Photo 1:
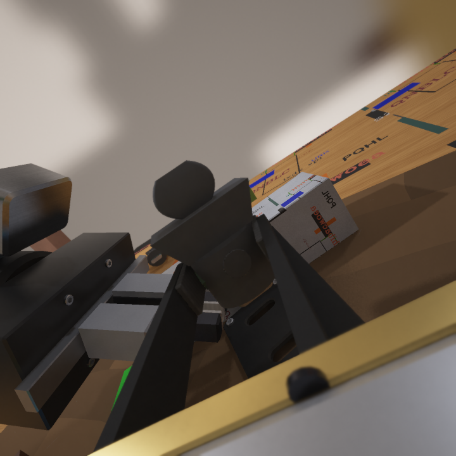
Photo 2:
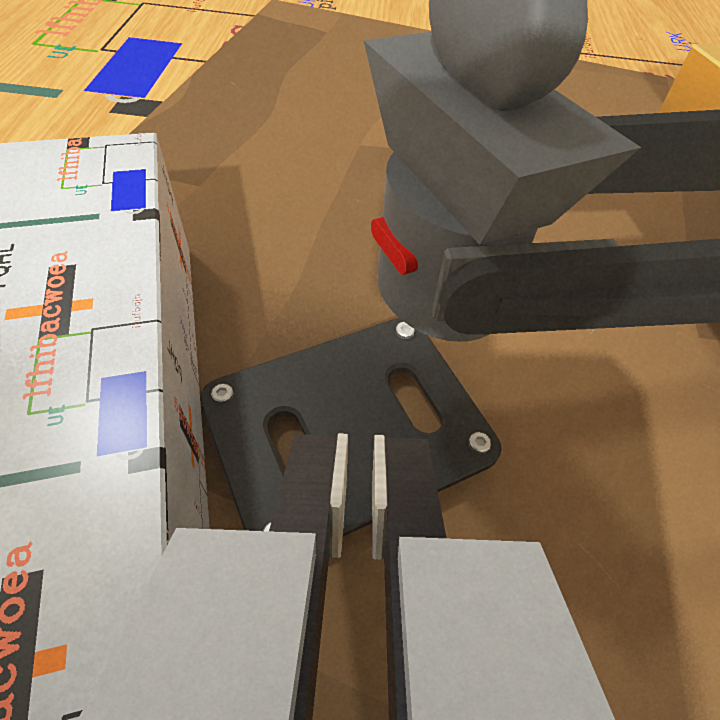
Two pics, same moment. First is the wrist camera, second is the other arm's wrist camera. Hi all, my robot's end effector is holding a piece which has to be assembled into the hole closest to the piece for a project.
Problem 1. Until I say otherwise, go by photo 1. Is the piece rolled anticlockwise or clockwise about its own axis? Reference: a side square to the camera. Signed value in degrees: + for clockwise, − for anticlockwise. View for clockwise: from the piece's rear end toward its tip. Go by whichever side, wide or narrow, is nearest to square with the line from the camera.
-3

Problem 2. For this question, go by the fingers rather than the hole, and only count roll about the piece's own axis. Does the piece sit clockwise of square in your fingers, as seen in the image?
No

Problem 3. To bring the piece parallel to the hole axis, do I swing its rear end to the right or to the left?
Left

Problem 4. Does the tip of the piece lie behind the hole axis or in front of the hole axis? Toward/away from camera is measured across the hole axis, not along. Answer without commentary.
In front

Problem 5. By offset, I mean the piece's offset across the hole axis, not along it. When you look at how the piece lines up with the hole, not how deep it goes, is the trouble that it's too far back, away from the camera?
No
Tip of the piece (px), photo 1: (256, 294)
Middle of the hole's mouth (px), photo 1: (287, 343)
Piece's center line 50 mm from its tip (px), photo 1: (186, 194)
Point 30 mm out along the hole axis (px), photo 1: (250, 297)
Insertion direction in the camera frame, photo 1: [0.58, 0.76, 0.28]
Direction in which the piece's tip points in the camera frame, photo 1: [0.54, 0.80, 0.28]
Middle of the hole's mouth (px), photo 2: (415, 396)
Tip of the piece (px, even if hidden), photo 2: (435, 308)
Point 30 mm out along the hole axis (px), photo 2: (437, 320)
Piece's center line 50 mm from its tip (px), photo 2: (496, 35)
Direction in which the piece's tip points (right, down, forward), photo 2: [-0.04, 0.62, 0.78]
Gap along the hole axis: 30 mm
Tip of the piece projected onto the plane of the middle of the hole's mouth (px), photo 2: (413, 386)
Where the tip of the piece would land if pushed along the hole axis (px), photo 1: (293, 340)

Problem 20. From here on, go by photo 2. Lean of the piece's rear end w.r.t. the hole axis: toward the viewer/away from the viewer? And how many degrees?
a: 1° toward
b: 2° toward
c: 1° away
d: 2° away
d

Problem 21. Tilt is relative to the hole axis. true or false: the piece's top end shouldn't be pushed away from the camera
true
